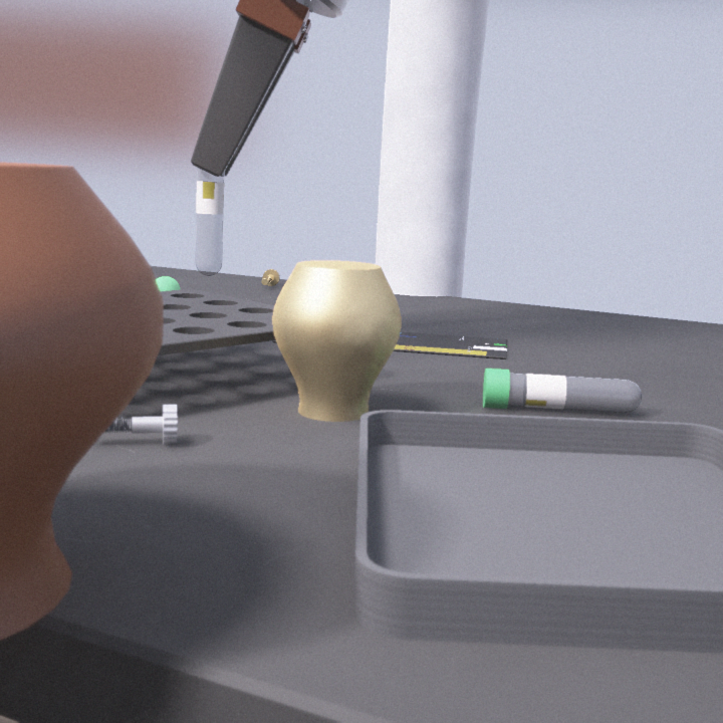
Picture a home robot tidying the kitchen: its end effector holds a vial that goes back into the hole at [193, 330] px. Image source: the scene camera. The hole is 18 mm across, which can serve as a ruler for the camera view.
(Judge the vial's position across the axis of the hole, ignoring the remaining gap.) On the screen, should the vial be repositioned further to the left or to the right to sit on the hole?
It should be repositioned further to the left.
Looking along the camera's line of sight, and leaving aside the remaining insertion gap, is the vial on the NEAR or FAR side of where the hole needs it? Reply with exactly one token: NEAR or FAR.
FAR
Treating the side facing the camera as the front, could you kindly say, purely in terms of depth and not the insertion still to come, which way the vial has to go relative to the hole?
Toward the front
